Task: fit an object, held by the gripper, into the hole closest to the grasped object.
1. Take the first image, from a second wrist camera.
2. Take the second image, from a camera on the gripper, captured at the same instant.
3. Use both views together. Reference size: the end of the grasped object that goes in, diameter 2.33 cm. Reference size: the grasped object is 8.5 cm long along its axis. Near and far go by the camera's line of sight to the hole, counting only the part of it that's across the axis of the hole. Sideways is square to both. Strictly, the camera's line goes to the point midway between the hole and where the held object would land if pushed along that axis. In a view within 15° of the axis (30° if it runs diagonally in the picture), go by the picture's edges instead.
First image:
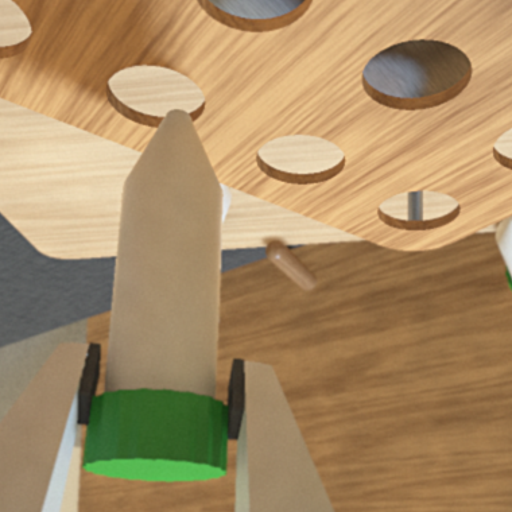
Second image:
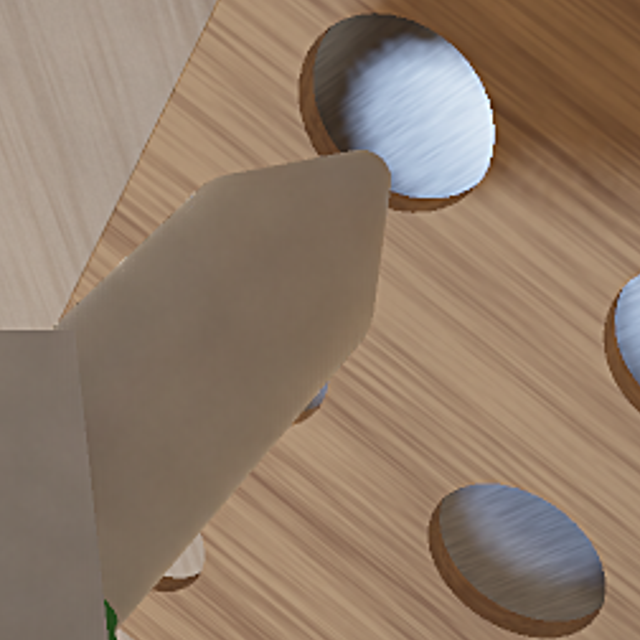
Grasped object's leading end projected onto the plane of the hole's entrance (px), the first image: [179, 104]
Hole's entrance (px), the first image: [155, 98]
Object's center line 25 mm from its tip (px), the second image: [255, 292]
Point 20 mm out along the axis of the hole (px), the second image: [306, 198]

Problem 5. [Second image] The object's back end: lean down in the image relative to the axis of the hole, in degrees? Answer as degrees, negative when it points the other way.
+1
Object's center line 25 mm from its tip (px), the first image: [172, 208]
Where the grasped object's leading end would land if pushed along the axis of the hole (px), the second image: [381, 159]
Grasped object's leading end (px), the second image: [368, 172]
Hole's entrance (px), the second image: [393, 115]
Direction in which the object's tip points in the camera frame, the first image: [0.02, -0.94, 0.35]

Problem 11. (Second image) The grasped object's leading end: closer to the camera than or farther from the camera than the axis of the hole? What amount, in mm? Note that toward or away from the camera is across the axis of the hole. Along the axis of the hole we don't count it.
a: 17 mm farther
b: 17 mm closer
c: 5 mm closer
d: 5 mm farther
d

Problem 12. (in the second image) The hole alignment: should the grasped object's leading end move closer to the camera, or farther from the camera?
Closer

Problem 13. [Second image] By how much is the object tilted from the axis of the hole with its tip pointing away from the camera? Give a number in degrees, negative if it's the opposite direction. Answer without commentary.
-3

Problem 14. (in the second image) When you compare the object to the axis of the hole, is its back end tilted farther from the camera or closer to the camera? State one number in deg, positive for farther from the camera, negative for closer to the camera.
+3
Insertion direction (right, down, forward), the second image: [0.51, -0.53, 0.68]
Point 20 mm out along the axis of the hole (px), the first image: [145, 170]
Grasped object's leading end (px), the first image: [178, 116]

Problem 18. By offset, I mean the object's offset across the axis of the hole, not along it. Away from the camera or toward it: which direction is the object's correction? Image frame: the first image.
Toward the camera.

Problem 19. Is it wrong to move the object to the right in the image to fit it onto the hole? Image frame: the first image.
Yes

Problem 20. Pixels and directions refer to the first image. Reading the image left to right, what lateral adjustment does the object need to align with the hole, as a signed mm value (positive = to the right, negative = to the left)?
-6 mm

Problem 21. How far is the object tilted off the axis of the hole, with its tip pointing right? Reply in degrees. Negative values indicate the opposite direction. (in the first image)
-3
